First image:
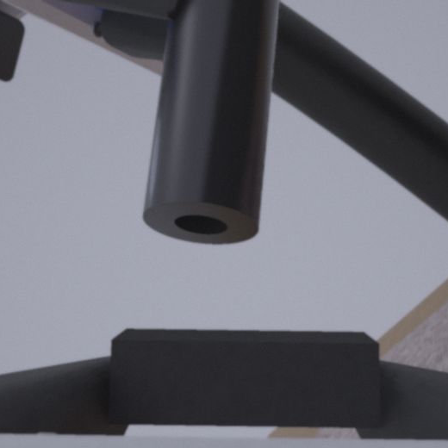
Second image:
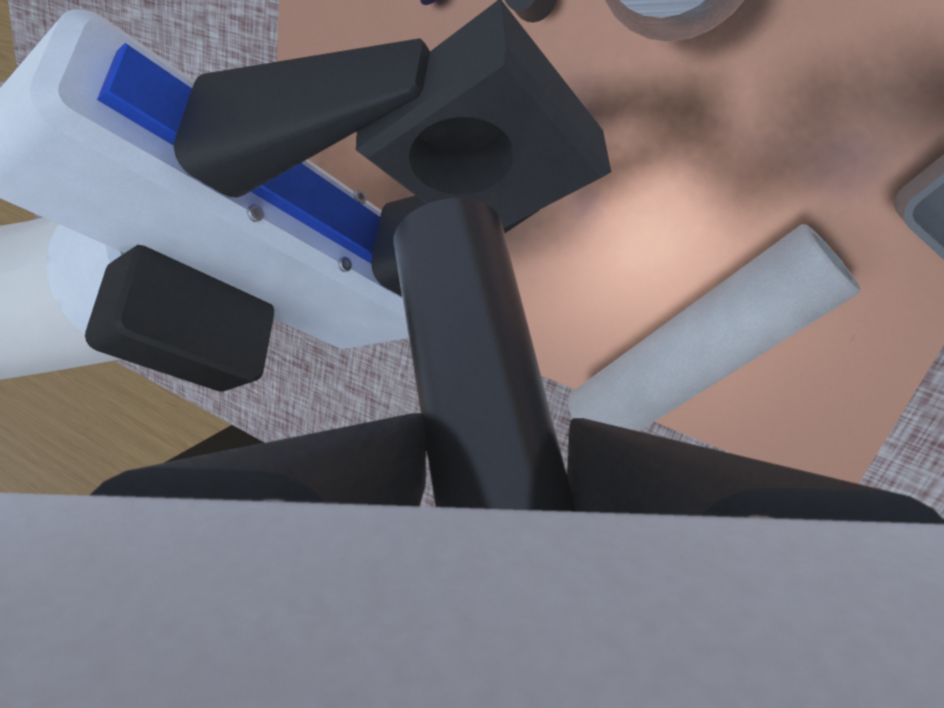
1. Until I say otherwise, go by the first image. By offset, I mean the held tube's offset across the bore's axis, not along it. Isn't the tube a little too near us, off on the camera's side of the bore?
Yes

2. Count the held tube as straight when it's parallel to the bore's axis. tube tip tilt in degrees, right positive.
-4.8

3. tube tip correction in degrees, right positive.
4.8

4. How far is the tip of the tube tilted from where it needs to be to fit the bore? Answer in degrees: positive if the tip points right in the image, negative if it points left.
-4.8°

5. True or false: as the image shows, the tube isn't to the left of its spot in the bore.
False

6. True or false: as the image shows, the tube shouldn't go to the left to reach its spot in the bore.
True

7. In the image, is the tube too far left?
Yes

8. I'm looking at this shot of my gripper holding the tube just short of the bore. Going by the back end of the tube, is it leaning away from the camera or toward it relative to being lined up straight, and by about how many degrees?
Away from the camera, 5.7°
